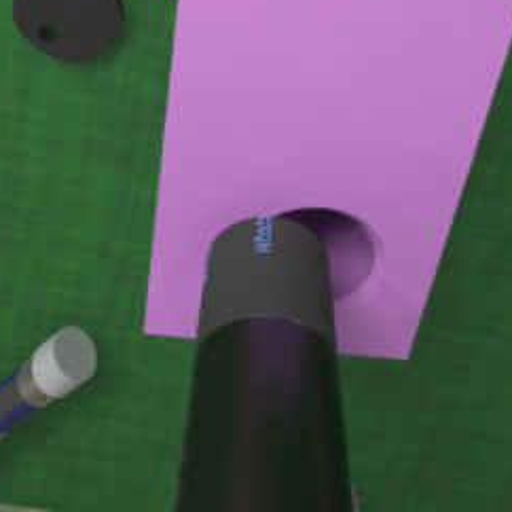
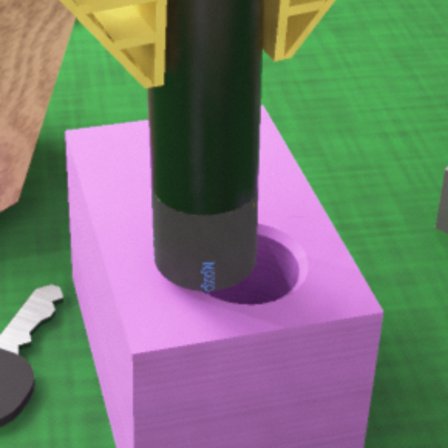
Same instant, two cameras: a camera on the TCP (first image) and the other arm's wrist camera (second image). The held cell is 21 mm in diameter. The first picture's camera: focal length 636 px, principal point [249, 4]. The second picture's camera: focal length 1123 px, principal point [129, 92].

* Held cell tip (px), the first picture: [267, 263]
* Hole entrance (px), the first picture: [312, 265]
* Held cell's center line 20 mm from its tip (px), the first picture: [265, 370]
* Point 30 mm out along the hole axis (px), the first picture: [333, 438]
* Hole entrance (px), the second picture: [245, 261]
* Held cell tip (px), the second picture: [204, 256]
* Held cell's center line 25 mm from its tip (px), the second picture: [204, 159]
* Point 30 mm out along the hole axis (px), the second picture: [251, 141]
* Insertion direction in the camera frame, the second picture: [0.01, 0.85, 0.53]
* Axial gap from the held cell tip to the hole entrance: 1.8 mm
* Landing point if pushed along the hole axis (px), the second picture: [204, 263]
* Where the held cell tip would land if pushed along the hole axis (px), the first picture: [267, 255]
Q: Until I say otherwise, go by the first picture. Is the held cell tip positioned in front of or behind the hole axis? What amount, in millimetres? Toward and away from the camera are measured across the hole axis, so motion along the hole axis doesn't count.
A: 3.0 mm in front
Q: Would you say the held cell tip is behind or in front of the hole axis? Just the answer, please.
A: In front
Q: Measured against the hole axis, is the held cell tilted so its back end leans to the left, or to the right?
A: Left
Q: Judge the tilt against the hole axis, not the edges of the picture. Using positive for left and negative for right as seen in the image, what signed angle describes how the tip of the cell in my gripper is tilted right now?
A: -2.2°
